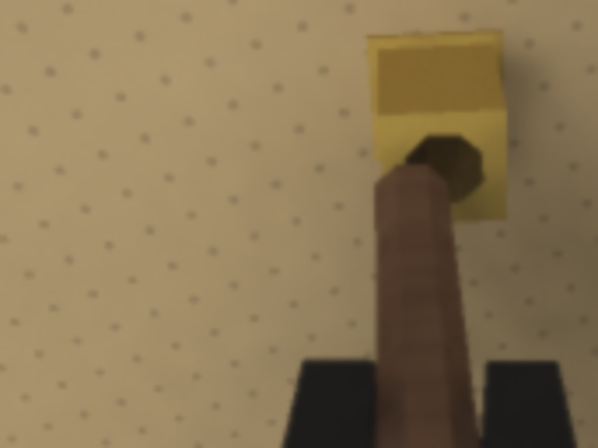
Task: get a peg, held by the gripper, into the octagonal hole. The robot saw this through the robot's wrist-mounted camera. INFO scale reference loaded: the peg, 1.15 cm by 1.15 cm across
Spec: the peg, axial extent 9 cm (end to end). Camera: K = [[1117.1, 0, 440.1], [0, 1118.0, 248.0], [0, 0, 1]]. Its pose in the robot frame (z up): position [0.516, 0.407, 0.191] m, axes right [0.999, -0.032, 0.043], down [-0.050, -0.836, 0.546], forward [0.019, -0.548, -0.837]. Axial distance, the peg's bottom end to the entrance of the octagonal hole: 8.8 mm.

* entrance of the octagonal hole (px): (444, 169)
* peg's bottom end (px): (411, 196)
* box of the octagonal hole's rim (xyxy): [404, 134, 483, 203]
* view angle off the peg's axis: 29°
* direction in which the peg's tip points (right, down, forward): [-0.05, -0.52, 0.85]
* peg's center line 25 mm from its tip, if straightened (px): (415, 287)
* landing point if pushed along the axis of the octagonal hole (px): (410, 169)
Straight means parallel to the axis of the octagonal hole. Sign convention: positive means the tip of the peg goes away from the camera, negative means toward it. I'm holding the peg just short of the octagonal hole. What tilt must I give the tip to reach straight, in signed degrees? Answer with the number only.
-2
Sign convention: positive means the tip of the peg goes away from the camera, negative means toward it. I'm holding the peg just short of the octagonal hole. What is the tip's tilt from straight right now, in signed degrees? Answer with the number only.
2
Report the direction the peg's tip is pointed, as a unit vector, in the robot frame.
[-0.01, -0.03, -1.00]
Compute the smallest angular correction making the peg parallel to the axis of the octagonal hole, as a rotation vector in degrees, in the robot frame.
[2, -1, 0]
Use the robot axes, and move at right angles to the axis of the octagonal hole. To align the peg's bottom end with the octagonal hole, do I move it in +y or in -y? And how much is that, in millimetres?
0 mm
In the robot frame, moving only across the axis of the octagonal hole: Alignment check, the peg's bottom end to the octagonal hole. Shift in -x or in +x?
+x
